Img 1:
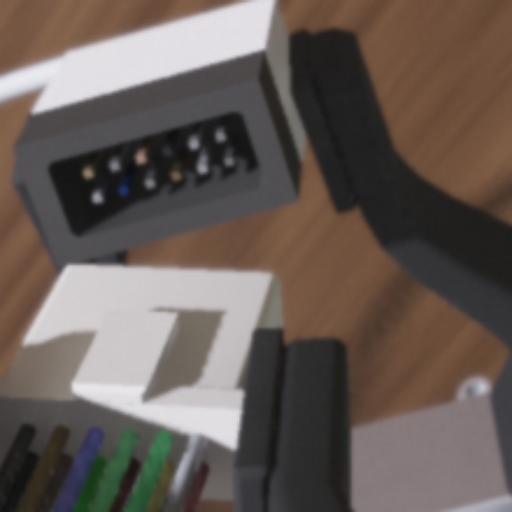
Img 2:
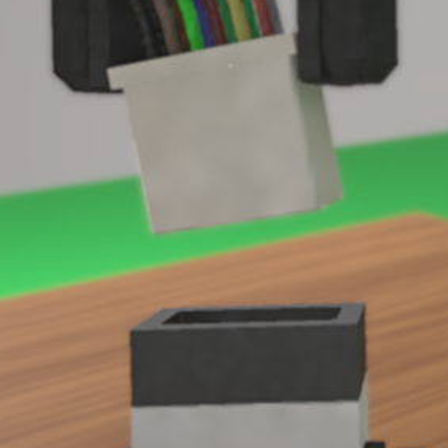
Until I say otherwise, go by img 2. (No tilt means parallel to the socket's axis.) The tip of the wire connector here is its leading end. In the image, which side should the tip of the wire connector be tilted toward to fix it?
Left
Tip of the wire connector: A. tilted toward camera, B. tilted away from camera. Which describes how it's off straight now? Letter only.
B
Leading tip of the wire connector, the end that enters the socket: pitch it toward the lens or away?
Toward the lens
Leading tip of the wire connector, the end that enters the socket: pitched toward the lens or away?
Away
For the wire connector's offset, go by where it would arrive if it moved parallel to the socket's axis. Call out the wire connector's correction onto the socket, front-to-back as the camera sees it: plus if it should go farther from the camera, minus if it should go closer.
+7.1 mm
